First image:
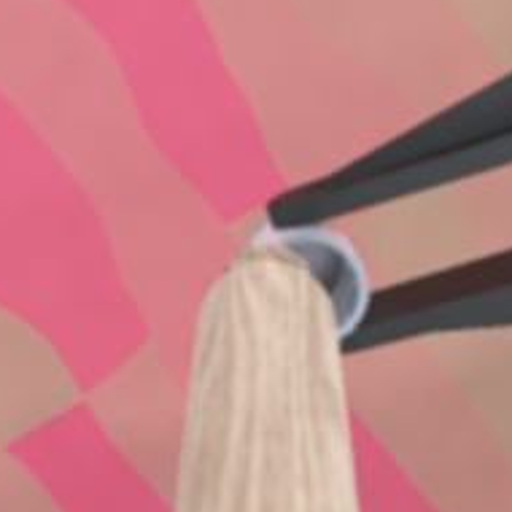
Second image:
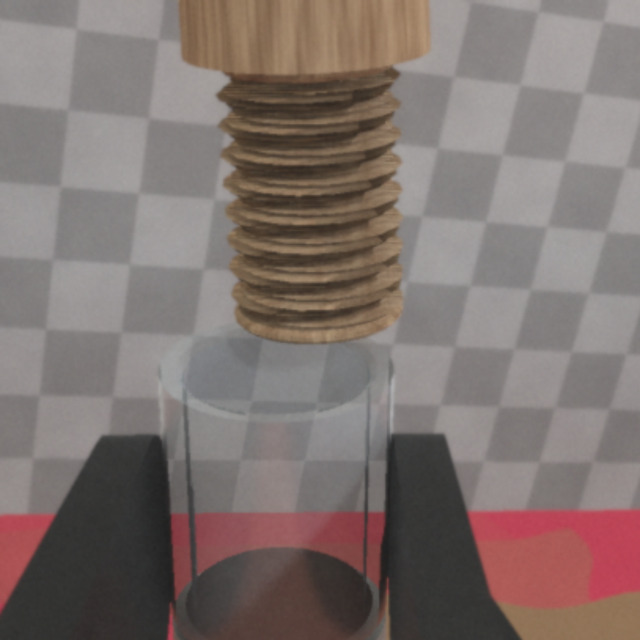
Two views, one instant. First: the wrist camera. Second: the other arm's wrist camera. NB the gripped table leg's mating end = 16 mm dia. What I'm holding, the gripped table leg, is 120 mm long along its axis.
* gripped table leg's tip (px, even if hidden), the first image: [266, 286]
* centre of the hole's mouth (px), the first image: [310, 290]
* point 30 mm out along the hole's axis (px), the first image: [325, 332]
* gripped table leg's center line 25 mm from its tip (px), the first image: [266, 329]
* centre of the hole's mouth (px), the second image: [276, 366]
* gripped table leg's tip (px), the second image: [319, 315]
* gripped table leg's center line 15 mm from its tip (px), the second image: [311, 154]
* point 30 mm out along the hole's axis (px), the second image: [272, 18]
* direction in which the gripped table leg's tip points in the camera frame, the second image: [0.03, 0.92, 0.40]
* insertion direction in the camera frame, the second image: [-0.02, 0.89, 0.45]
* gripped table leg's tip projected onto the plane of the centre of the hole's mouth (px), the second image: [318, 334]
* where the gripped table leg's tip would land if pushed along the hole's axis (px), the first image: [266, 284]

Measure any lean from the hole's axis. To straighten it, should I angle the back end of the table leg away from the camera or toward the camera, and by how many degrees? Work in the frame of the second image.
Toward the camera, 3.3 degrees

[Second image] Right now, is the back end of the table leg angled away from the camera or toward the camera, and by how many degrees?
Away from the camera, 3.3 degrees

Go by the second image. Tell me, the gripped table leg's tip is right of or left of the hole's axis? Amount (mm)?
3.8 mm right

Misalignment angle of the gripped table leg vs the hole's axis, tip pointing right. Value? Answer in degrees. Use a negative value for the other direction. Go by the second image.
2.6

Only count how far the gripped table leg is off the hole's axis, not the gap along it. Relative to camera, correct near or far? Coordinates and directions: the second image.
Near

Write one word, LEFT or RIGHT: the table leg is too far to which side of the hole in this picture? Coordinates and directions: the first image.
LEFT
